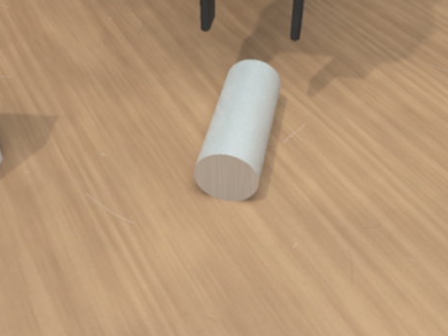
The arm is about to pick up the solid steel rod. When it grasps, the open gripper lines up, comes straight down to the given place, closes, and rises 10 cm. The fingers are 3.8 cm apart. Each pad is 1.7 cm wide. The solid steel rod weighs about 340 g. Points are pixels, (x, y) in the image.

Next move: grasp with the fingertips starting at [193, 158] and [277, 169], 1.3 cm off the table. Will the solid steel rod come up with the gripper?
Yes
